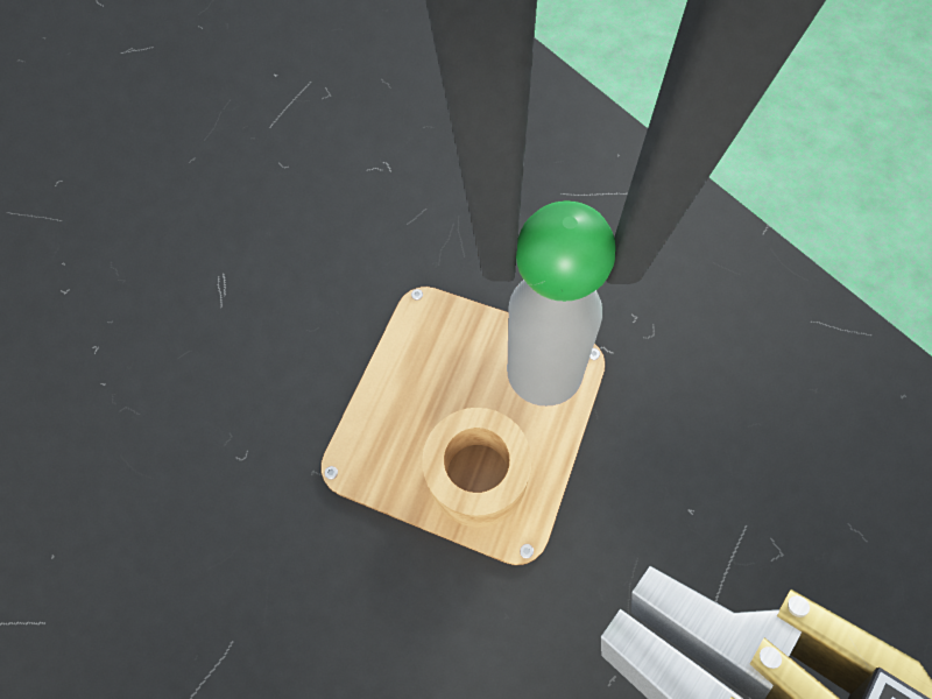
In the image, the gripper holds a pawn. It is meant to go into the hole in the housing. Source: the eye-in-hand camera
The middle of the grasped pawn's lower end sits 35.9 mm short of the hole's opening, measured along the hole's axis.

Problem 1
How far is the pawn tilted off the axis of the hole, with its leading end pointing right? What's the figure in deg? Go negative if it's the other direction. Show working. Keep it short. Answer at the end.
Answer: Leading end at [544, 370]
50 mm back along its center line: [561, 275]
If it were straight, that would be at [566, 275]
The difference has a component of 5.0 px left
At about 5.08 px/mm, that's 5.0 / 5.08 = 1.0 mm
Its back end leans asin(1.0 / 50) = 1° that way, so its leading end points right
Answer: 1
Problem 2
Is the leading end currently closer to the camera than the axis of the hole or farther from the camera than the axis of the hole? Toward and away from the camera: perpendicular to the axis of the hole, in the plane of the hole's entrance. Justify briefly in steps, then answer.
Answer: Leading end at [544, 370], hole at [476, 459]
Gap along the axis ≈ 35.9 mm
Pushed straight in, it lands at [535, 413]
Its miss has a component of 52.5 px farther from the camera
Scale that way ≈ 3.04 px/mm
Offset = 52.5 / 3.04 = 17.3 mm
Answer: farther
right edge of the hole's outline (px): [509, 463]
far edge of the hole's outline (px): [480, 427]
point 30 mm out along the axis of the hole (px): [475, 431]
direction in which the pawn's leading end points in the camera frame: [0.05, 0.41, 0.91]
